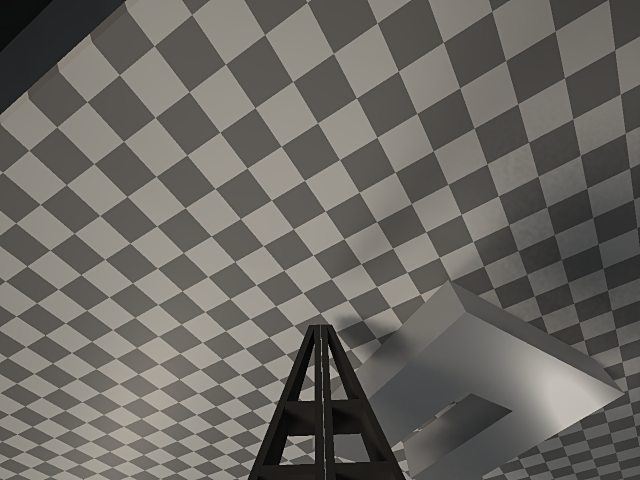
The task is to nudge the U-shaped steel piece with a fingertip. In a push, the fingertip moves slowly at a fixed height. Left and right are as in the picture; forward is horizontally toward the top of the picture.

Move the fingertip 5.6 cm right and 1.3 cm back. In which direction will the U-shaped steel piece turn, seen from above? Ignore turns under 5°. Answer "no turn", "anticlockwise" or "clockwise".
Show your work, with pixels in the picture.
The push goes from (320, 332) to (479, 356).
In the picture, it goes mostly right.
The center of mass is at (458, 400). Projected to the push's height, it's at (462, 408).
The push's line passes above the center of mass.
Pushing right, above the center of mass, turns it clockwise.
Answer: clockwise

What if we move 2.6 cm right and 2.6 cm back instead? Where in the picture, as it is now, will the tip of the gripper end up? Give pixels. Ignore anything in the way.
(390, 380)
